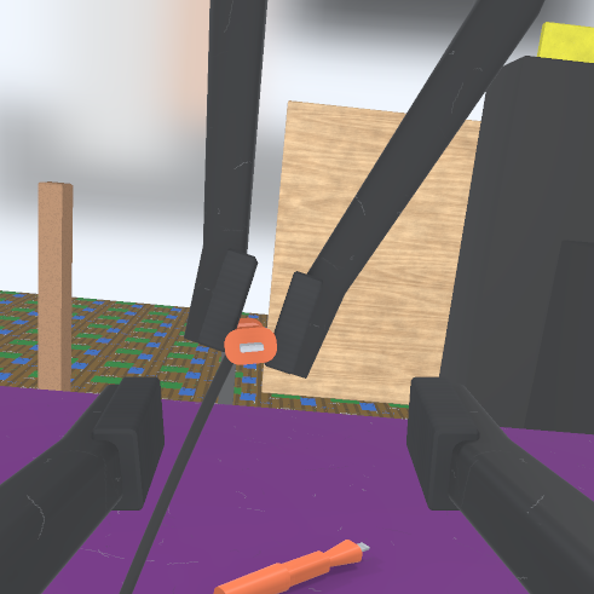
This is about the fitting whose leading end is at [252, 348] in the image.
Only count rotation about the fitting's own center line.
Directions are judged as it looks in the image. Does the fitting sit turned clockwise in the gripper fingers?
No
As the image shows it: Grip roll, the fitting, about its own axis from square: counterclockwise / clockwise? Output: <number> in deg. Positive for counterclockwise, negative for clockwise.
23
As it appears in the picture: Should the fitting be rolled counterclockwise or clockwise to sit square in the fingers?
Clockwise
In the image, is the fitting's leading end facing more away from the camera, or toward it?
Toward
